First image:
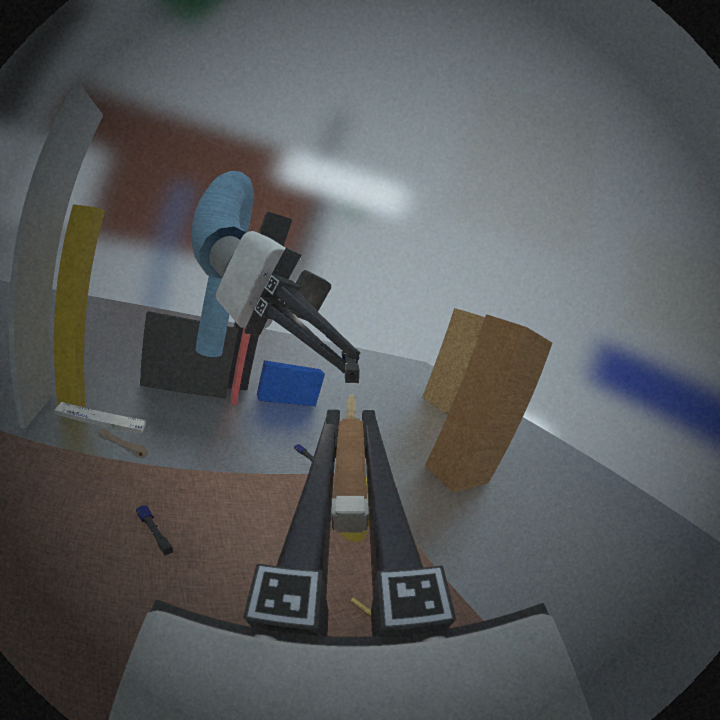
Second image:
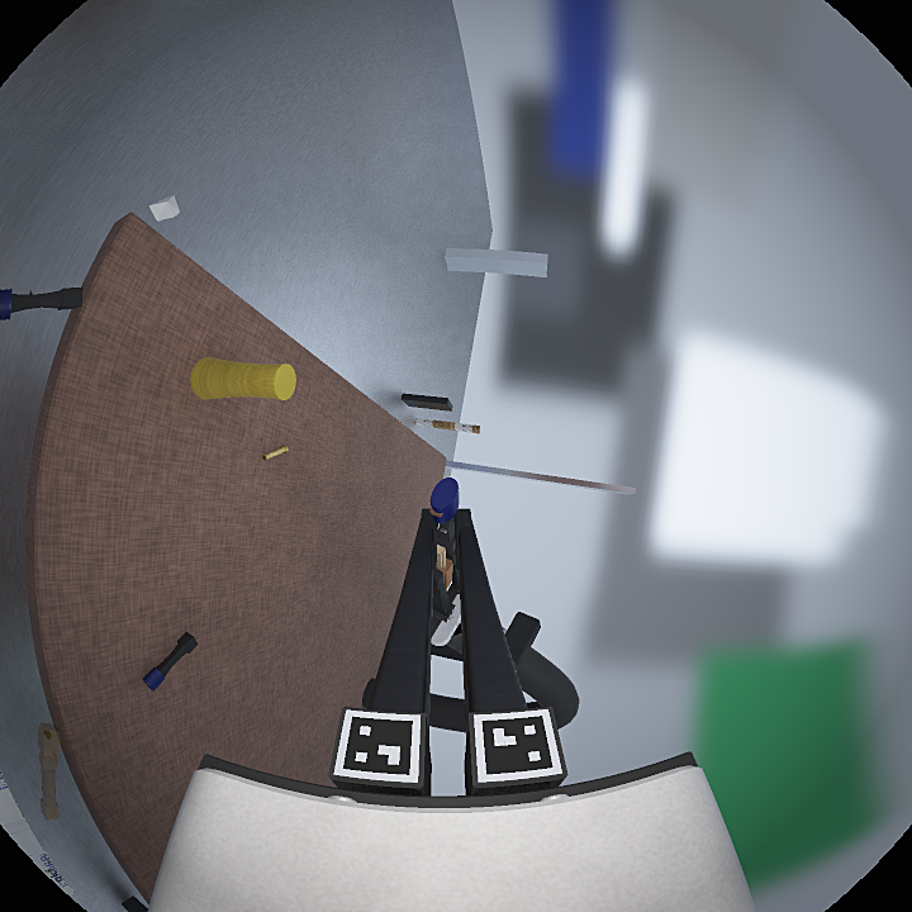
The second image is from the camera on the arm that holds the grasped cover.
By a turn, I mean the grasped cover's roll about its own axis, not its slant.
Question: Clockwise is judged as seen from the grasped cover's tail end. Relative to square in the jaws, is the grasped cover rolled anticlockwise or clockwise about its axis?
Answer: Clockwise
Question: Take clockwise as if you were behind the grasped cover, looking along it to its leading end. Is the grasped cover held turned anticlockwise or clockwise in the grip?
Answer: Clockwise
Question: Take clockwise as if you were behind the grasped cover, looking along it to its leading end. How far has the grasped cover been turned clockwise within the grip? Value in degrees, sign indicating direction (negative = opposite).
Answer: +27
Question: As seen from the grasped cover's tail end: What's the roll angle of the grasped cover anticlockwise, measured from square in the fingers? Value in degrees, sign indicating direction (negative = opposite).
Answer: -27
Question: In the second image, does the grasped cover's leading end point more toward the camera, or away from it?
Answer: Away
